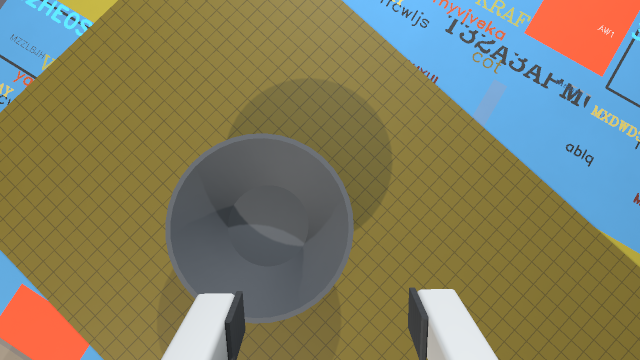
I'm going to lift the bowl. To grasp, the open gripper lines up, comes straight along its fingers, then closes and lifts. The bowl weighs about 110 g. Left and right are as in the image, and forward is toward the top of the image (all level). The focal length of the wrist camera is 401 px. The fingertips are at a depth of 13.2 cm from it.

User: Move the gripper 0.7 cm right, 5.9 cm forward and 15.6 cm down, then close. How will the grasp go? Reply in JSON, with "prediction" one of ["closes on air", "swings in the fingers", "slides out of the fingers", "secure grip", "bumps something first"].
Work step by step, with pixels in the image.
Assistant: Open fingertips: (297, 179) and (371, 178)
Their height above the table: 3.4 cm
Way in: clear.
The fingers overlap it by 1.8 cm from their tips.
Width at the pads: 2.2 cm
Once gripped, the pads press on it about 25° from head-on.
Weight: about 110 g
Center of mass: (265, 225)
That's more twist than the pads can resist.
Answer: {"prediction": "swings in the fingers"}
